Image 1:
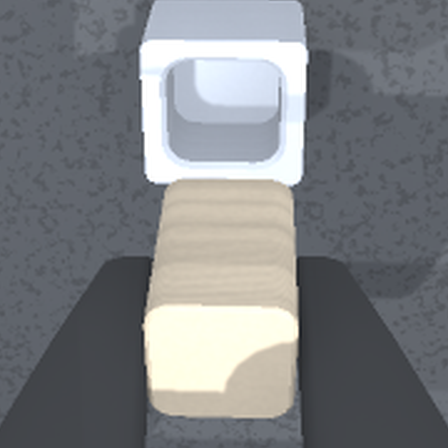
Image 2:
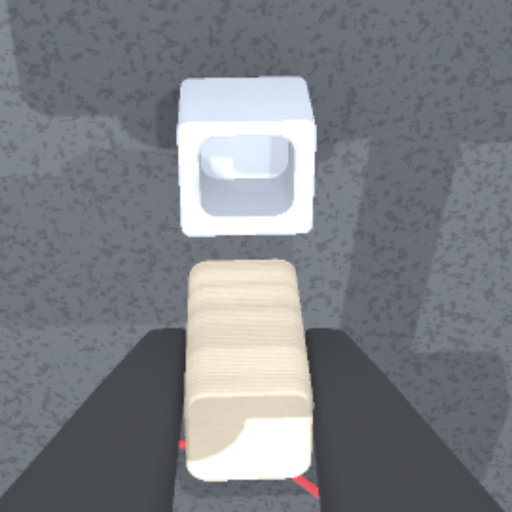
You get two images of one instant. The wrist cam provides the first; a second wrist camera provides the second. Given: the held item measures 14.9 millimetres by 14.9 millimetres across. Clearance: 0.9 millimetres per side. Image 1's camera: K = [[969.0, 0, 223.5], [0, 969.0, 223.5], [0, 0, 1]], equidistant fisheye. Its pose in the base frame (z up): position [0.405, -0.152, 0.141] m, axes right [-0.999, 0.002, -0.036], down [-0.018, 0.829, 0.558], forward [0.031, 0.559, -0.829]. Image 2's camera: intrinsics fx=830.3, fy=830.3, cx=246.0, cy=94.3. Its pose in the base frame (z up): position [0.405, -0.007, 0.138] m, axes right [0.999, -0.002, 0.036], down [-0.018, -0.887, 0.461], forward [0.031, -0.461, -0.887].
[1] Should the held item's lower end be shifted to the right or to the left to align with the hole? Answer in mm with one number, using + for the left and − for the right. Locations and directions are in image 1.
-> 2
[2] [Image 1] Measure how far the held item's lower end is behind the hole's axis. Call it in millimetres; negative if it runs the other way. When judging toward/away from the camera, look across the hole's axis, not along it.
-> 0
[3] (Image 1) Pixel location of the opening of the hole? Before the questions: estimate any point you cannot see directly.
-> (223, 115)
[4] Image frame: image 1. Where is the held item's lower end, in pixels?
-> (228, 230)
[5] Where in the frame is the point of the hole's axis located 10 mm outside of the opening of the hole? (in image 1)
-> (220, 149)
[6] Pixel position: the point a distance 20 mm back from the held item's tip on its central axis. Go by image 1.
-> (222, 341)
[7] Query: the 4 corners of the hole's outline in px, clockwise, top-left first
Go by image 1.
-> (164, 62), (282, 63), (279, 165), (167, 163)
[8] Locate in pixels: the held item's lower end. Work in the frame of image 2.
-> (242, 299)
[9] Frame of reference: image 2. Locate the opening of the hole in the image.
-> (246, 180)
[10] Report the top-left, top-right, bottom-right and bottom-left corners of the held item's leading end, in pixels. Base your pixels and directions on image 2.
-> (192, 261), (292, 259), (290, 335), (195, 337)
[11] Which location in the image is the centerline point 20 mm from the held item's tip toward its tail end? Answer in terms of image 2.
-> (247, 412)
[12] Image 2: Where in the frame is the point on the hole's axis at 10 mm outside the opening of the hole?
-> (249, 214)
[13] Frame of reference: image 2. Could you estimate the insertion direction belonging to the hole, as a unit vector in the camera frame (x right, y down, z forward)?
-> [-0.04, -0.46, 0.89]
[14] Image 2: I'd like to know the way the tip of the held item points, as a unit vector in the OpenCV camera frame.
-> [-0.04, -0.46, 0.89]
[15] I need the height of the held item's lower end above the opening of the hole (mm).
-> 30 mm
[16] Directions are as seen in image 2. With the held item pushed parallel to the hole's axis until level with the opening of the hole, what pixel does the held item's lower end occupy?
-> (237, 182)
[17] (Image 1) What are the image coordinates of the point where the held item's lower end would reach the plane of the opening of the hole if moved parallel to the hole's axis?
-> (235, 113)
